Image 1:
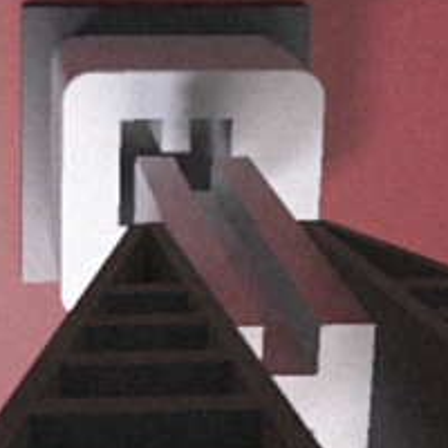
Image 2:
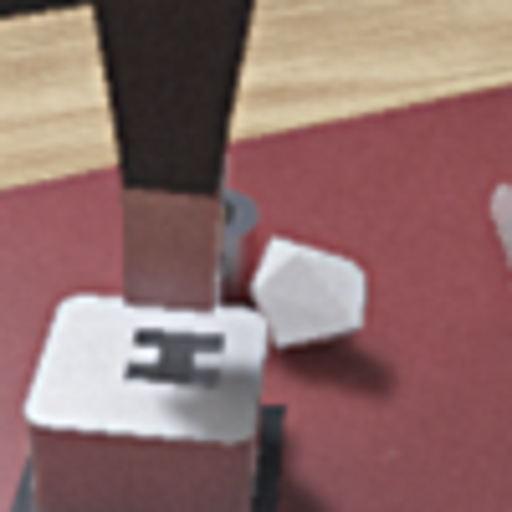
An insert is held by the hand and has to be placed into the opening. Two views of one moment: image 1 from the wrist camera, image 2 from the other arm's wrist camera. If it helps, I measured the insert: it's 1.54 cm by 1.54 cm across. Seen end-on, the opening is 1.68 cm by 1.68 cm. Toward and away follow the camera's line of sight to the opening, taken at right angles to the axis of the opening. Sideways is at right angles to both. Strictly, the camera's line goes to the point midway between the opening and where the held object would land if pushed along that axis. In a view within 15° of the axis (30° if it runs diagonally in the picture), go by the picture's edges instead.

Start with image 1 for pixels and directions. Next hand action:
It's lined up and straight, so guide it straight in.
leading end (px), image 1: (191, 210)
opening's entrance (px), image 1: (174, 173)
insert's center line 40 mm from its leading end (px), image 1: (261, 350)
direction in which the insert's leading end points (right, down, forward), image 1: [-0.05, -0.19, 0.98]
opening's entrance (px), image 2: (175, 356)
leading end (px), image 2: (174, 286)
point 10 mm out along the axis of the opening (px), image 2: (176, 309)
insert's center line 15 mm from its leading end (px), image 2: (175, 207)
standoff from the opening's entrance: 14 mm
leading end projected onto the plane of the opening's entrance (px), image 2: (173, 355)
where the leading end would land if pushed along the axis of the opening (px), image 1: (173, 176)
